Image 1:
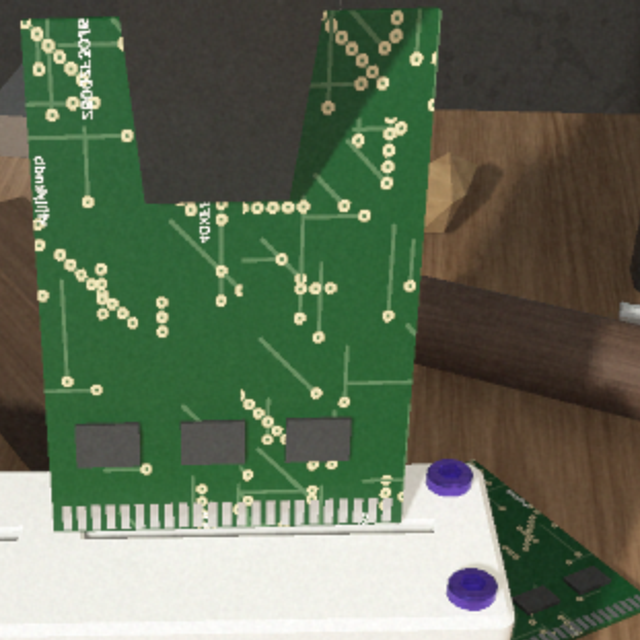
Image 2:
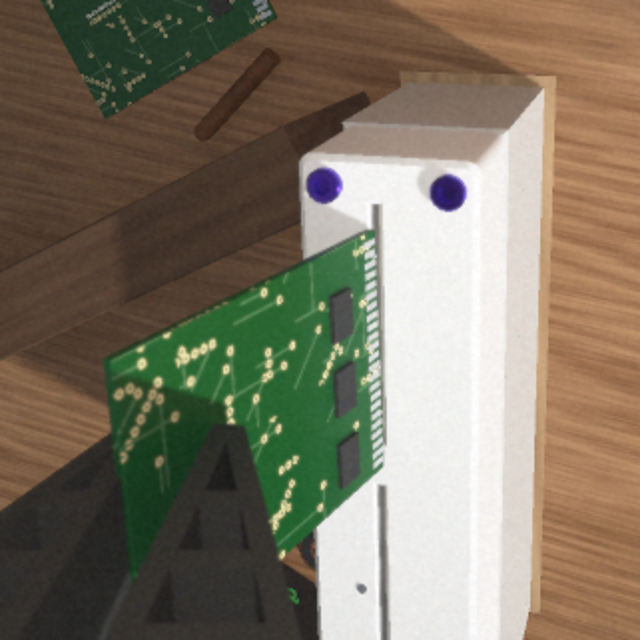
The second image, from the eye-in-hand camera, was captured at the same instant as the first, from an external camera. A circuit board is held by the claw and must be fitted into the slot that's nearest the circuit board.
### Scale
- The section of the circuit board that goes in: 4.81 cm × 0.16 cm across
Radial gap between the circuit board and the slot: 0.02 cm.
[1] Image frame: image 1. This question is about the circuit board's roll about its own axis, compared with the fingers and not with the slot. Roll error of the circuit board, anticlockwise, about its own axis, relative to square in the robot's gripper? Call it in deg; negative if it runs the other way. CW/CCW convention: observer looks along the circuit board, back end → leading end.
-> 1
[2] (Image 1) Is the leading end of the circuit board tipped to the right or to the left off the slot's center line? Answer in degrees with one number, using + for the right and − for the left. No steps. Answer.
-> 1
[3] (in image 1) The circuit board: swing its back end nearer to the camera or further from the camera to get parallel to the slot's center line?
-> Nearer
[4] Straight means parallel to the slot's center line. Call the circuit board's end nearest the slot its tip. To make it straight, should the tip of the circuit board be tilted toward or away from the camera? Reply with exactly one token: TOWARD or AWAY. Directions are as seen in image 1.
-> AWAY
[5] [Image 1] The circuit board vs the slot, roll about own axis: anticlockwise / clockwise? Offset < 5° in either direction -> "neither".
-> neither
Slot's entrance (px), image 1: (258, 528)
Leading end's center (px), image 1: (227, 526)
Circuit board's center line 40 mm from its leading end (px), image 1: (228, 231)
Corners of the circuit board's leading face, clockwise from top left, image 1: (57, 528), (395, 519), (397, 524), (57, 533)
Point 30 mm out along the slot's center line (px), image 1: (264, 342)
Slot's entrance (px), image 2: (377, 328)
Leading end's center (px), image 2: (376, 351)
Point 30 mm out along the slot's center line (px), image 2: (323, 400)
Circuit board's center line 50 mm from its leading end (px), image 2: (198, 475)
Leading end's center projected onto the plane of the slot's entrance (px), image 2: (377, 349)
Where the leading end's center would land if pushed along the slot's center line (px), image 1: (227, 529)
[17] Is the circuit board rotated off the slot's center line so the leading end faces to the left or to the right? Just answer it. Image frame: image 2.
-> Right
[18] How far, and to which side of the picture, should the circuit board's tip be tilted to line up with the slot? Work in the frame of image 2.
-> 15° to the left
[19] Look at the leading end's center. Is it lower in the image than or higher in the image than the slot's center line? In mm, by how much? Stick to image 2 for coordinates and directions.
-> Lower, 4.3 mm
